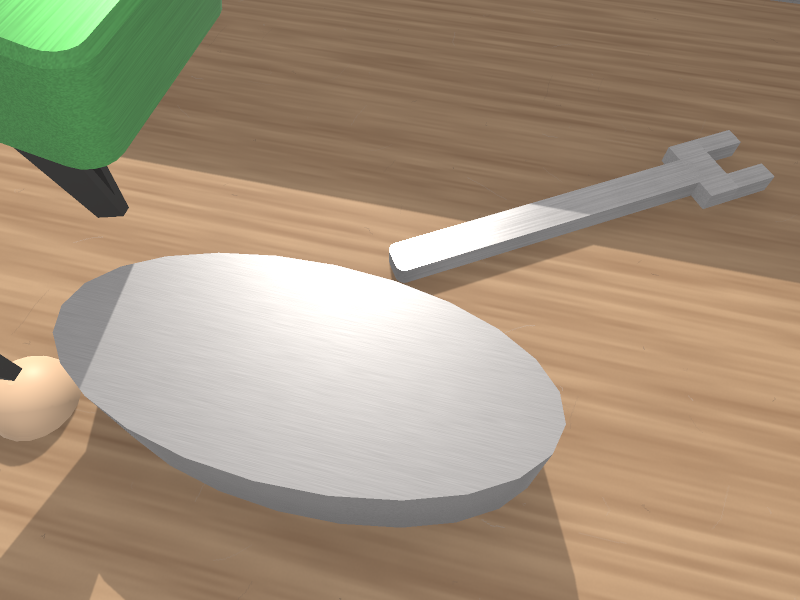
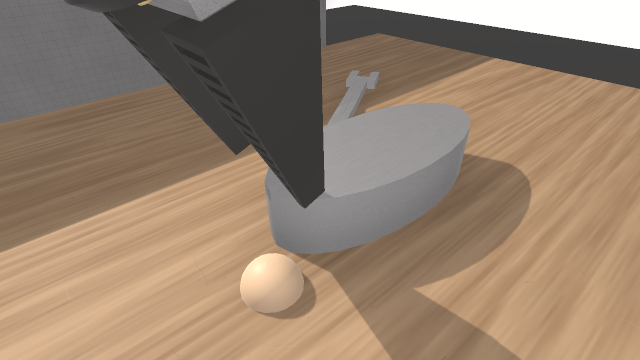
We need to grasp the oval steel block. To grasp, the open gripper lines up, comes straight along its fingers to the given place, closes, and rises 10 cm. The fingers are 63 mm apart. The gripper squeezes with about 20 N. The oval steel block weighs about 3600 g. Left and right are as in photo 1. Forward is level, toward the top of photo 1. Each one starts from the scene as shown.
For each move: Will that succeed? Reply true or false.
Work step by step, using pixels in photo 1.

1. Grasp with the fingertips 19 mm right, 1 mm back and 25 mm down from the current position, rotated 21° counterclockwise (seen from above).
Open fingertips: (155, 257) and (136, 402)
Their height above the table: 27 mm
Way in: a finger hits the oval steel block at (83, 393).
Answer: false

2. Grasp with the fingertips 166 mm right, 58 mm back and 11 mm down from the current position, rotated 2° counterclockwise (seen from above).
Open fingertips: (561, 575) and (573, 372)
Their height above the table: 41 mm
Way in: clear.
The fingers overlap it by 2 mm from their tips.
They meet a corner or a slope.
That's too steep for friction to hold.
Answer: false
